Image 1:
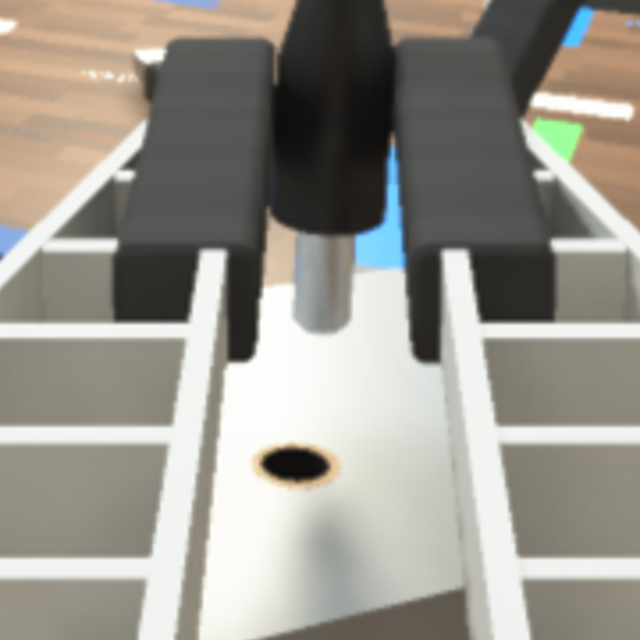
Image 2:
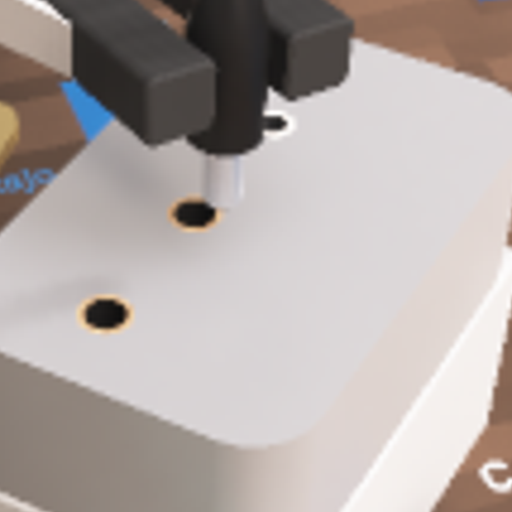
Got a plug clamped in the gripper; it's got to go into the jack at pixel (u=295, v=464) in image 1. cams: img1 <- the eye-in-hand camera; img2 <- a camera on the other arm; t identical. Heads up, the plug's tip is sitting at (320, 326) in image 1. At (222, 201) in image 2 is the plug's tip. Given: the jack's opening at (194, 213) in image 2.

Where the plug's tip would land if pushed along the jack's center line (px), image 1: (315, 415)
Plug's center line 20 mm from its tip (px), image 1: (333, 118)
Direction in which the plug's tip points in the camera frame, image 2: [-0.01, 0.62, 0.78]
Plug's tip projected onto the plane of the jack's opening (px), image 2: (220, 252)
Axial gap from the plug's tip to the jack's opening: 9 mm
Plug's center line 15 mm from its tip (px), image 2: (225, 105)
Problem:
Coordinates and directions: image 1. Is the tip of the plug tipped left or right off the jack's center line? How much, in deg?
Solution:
0 degrees
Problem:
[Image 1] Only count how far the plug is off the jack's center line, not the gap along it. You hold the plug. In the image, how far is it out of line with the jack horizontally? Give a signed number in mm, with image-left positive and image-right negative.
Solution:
-2 mm
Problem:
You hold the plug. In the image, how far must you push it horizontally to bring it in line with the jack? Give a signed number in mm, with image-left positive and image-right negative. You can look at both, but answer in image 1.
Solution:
+2 mm
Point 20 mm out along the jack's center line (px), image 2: (196, 91)
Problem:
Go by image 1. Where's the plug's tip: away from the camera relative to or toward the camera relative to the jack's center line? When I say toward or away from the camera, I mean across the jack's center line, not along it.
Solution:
Away
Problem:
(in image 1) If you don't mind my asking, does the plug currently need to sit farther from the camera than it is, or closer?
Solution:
closer
